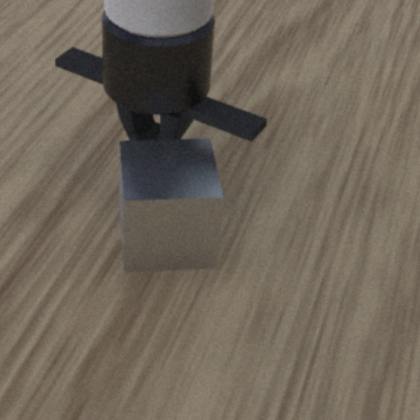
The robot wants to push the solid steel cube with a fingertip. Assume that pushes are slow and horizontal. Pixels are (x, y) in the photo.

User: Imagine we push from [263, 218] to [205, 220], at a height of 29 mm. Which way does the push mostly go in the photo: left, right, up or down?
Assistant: left

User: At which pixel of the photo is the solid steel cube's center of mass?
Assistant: [167, 204]

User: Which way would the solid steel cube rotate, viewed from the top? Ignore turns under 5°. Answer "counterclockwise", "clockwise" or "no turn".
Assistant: clockwise
